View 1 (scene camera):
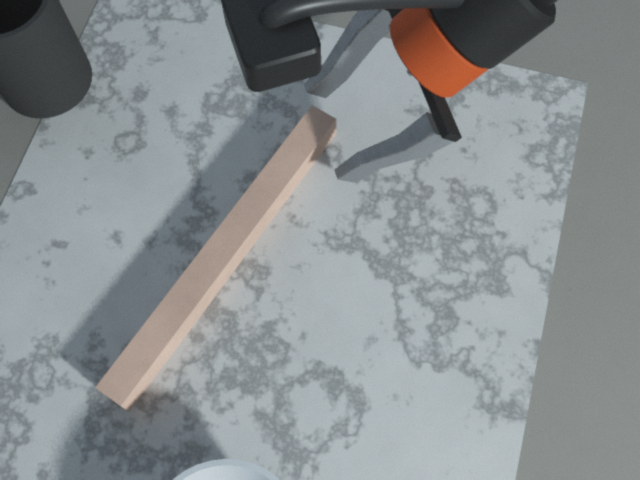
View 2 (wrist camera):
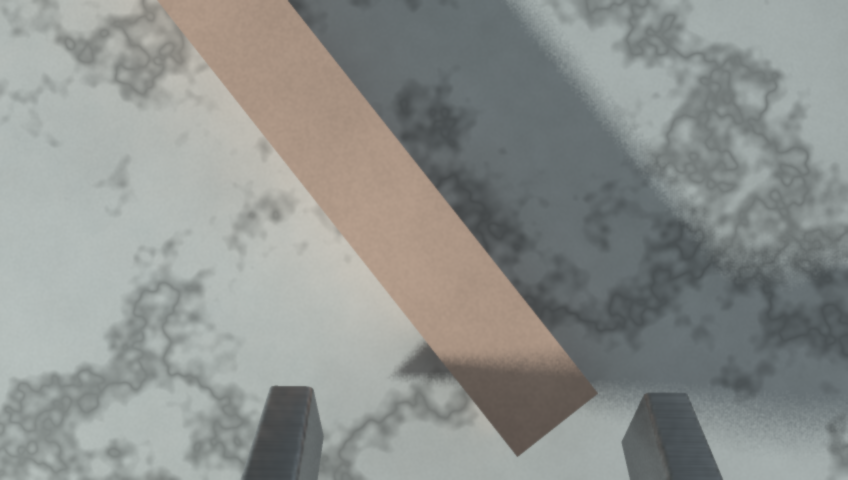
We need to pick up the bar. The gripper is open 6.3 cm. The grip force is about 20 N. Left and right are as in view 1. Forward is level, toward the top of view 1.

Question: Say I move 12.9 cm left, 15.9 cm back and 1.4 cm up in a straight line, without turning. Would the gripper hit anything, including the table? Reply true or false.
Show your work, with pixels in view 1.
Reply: Path of the gripper's tip: (329, 132) to (119, 350)
Height above the table: 1.9 cm to 3.4 cm
After 1.3 cm, a finger hits the bar at (312, 109).
Answer: true
